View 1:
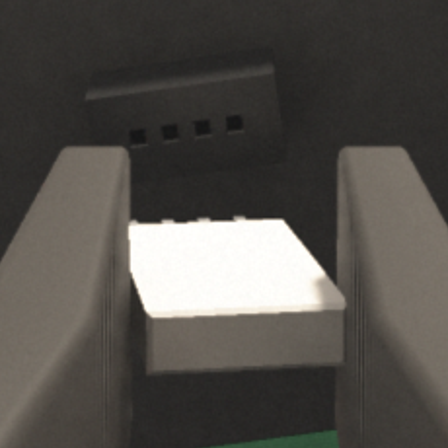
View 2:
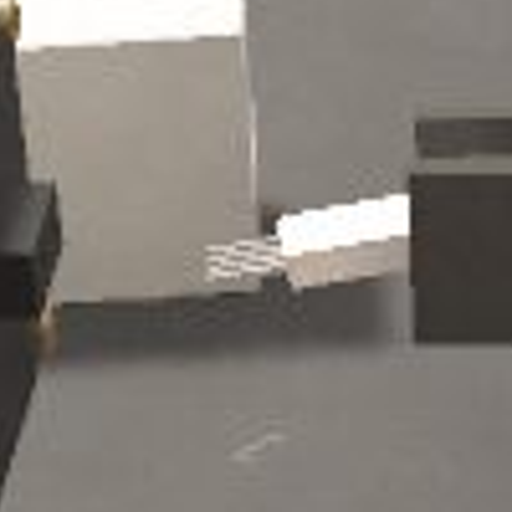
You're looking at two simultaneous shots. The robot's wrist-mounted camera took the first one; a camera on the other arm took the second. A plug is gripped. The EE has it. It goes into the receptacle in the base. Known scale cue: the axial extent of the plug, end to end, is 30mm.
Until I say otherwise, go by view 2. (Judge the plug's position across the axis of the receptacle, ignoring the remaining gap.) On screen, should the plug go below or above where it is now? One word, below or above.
above
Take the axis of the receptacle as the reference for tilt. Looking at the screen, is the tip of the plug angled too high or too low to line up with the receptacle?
Too low
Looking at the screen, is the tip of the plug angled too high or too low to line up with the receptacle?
Too low
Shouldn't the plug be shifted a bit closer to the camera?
Yes
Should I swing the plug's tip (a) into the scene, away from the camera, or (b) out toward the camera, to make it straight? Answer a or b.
a
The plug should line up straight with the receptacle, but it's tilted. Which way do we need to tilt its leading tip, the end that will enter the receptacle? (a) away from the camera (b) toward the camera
a
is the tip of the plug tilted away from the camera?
no
